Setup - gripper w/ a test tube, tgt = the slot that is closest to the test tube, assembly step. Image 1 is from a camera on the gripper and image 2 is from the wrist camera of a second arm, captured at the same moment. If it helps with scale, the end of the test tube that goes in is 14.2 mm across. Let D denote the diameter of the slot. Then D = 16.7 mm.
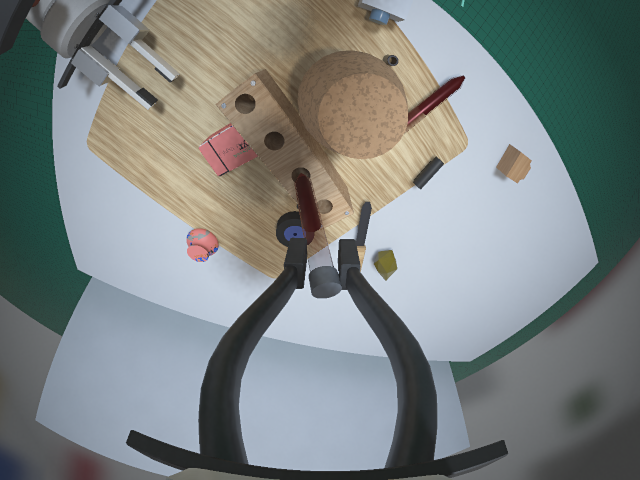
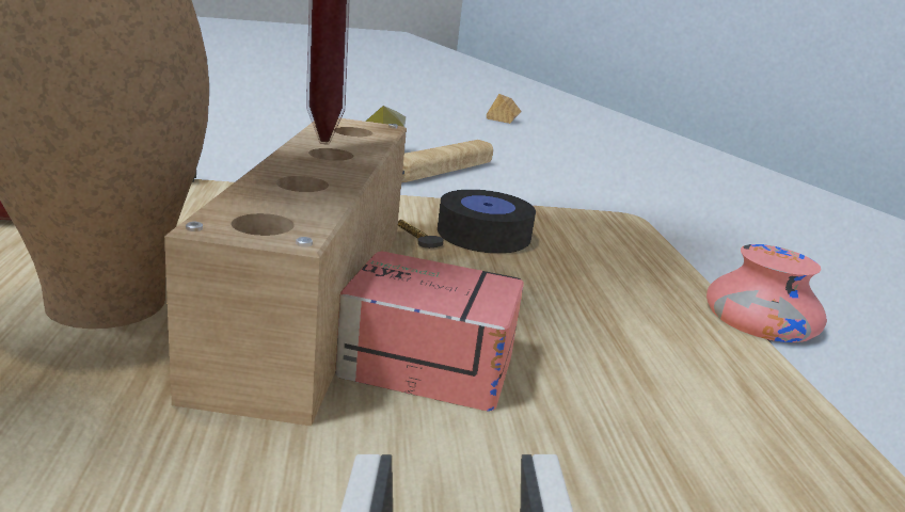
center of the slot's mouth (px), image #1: (300,175)
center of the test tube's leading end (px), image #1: (301,174)
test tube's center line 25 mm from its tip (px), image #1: (305,192)
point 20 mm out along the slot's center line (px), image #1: (300,187)
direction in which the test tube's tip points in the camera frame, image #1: [-0.17, -0.74, 0.65]
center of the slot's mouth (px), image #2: (331,154)
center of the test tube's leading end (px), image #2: (324,143)
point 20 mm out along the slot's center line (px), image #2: (334,100)
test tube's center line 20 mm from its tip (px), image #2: (326,88)
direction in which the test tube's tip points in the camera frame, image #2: [-0.08, 0.97, 0.22]
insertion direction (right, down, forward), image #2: [-0.12, 0.92, 0.38]
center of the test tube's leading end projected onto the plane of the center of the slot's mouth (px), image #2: (323,155)
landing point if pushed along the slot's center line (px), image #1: (301,172)

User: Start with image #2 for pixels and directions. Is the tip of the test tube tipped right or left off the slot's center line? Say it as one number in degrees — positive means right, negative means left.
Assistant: 1

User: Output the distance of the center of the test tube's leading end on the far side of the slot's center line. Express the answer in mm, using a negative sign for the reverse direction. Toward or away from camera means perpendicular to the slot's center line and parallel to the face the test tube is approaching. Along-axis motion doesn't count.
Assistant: -1.9

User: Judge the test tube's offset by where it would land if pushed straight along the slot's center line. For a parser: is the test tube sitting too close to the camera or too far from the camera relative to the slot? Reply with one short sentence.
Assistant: It is too close to the camera.

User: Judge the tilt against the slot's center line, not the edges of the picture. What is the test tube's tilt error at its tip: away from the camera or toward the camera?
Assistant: The tip is off by 10° toward the camera.

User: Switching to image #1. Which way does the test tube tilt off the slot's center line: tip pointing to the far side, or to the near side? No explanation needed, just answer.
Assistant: near side
